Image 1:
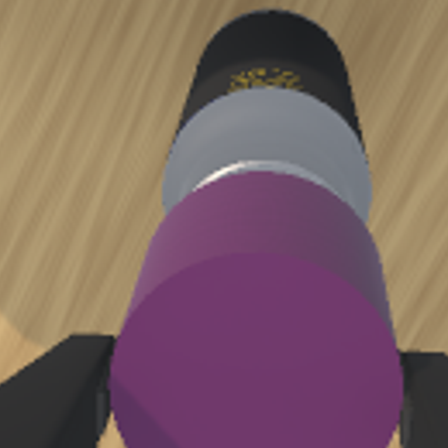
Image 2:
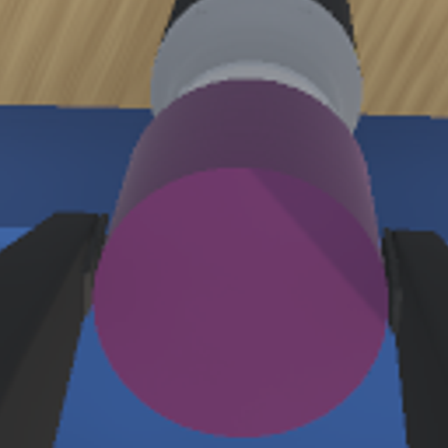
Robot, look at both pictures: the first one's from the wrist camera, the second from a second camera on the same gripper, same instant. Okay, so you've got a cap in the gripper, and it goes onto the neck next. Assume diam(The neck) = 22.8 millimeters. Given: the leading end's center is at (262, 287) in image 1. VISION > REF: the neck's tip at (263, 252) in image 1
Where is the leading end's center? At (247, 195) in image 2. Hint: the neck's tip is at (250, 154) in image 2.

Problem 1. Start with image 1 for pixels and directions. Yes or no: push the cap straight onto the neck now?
Yes. It's lined up and straight, so slide it straight on.
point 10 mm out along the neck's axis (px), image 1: (262, 278)
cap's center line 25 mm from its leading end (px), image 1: (256, 372)
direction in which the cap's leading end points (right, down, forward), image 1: [0.04, -0.33, 0.94]
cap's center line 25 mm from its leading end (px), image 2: (241, 286)
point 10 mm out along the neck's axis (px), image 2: (248, 182)
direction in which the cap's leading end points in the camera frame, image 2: [0.04, -0.33, 0.94]
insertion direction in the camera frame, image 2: [0.04, -0.33, 0.94]
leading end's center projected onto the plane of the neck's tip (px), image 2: (250, 156)
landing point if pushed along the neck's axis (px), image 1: (264, 250)

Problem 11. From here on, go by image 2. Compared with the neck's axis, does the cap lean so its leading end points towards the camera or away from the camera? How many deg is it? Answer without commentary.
0°
